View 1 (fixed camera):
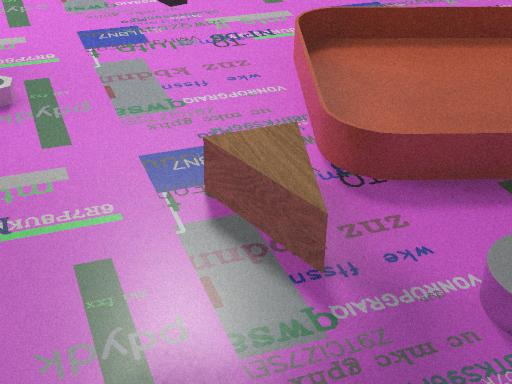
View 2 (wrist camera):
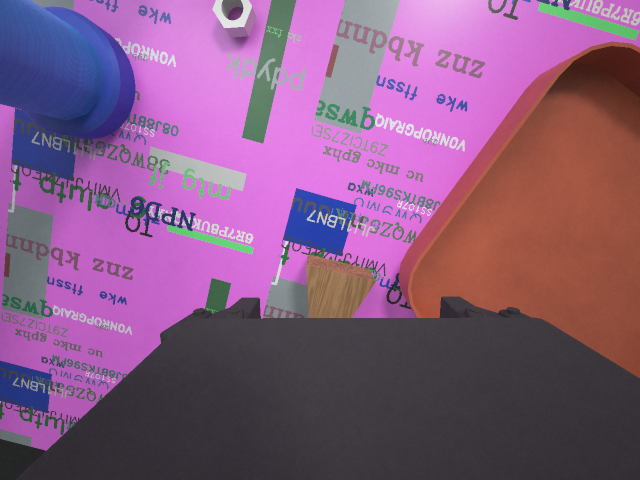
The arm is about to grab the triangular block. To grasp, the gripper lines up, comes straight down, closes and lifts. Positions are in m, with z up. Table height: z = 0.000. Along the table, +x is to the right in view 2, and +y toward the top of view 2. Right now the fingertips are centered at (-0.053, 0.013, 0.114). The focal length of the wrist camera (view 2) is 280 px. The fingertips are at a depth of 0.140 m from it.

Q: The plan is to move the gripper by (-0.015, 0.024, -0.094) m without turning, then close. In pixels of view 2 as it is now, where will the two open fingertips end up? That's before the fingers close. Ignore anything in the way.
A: (268, 238) and (377, 236)

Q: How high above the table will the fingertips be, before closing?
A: 0.020 m

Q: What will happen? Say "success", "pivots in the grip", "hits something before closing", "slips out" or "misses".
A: misses

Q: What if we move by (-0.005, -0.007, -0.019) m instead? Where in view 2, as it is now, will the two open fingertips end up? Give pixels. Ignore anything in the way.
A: (260, 314) and (416, 313)

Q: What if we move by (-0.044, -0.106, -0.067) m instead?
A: (231, 400) and (340, 401)

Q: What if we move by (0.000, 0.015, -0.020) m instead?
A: (268, 276) and (427, 275)

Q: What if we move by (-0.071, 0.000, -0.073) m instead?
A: (191, 273) and (307, 272)

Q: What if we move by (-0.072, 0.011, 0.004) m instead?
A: (111, 298) and (292, 297)

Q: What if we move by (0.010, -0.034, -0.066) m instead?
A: (295, 319) and (414, 319)
